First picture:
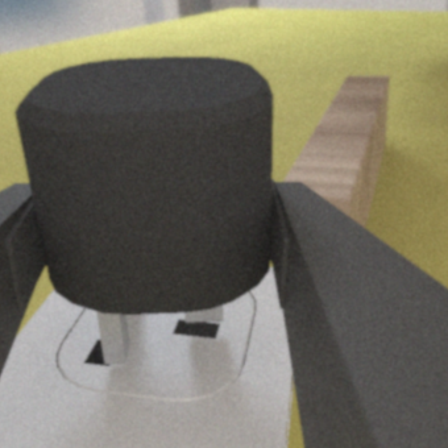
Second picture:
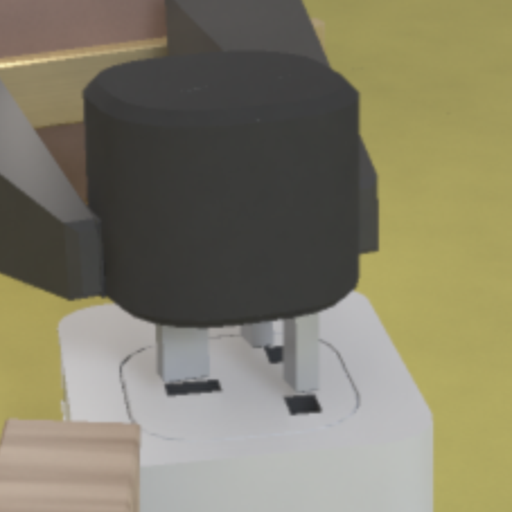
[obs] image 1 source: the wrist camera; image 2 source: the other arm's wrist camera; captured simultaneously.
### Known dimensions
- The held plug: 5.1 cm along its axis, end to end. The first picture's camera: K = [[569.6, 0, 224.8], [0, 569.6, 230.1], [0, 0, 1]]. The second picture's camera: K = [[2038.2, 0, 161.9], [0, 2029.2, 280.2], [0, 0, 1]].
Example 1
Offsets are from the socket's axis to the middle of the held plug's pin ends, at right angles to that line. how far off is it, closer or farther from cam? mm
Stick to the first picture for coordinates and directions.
closer, 1 mm
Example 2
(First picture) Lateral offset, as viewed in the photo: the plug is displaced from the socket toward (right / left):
Right
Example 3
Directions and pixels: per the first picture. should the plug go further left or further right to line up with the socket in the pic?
further left
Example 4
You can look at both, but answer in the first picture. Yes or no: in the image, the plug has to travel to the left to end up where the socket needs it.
Yes
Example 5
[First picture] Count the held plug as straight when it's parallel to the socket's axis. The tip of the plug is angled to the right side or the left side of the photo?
It is angled to the right side.
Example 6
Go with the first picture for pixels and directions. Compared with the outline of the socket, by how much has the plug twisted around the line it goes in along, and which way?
Anticlockwise, 11°.
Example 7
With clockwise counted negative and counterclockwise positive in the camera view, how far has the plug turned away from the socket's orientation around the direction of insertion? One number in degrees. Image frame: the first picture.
+11°
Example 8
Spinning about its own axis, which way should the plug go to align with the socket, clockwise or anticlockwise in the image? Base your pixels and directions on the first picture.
It should go clockwise.
